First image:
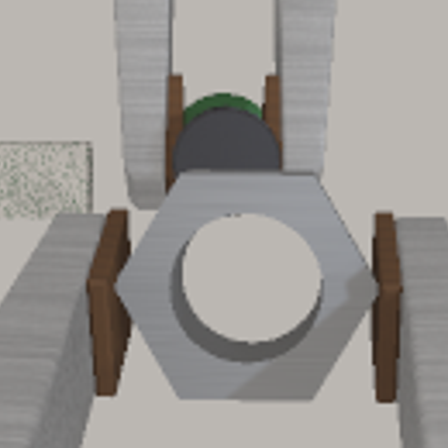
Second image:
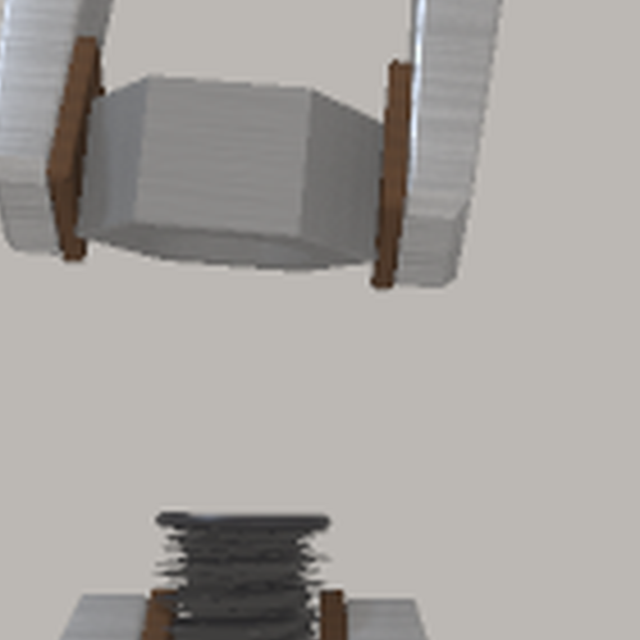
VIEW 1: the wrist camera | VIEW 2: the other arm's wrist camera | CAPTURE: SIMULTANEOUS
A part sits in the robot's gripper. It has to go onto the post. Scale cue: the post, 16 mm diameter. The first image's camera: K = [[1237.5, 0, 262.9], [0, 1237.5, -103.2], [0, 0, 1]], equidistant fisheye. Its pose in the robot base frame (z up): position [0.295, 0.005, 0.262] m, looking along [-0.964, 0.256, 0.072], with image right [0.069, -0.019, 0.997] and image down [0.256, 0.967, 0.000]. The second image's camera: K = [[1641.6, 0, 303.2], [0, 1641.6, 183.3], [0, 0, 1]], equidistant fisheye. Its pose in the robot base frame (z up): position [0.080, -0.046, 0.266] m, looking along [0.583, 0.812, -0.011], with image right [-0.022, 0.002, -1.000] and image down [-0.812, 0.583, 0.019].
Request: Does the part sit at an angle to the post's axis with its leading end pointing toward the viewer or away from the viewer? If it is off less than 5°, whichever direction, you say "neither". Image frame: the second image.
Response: neither
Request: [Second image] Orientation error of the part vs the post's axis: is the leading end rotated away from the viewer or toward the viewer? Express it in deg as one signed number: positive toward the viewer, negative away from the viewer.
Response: -1.4
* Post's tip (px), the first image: (227, 162)
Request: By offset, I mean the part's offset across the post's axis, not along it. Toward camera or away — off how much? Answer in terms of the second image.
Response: 13 mm away from the camera.
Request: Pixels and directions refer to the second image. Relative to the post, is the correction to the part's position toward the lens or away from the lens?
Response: Toward the lens
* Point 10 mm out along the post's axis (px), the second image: (244, 400)
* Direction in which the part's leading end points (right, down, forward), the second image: [-0.09, 0.98, -0.18]
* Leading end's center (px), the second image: (224, 249)
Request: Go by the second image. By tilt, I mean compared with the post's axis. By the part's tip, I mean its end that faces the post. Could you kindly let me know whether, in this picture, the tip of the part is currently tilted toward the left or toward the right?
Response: The tip is tilted toward the left.
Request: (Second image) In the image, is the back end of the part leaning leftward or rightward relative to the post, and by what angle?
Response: Rightward, 4.4°
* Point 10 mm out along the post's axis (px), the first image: (228, 166)
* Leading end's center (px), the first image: (251, 274)
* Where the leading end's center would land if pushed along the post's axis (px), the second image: (220, 513)
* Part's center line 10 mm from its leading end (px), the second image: (234, 148)
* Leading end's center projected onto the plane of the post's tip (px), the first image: (245, 249)
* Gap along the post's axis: 25 mm
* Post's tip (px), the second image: (243, 514)
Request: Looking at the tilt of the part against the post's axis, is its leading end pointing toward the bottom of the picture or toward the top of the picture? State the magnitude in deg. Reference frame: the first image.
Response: Down, 1.2°
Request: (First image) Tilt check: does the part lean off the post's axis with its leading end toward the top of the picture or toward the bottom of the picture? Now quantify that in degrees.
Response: Down, 1.2°
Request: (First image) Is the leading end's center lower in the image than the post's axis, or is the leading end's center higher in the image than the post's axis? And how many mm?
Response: Lower, 12 mm
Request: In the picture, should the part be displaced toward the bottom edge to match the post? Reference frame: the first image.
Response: No
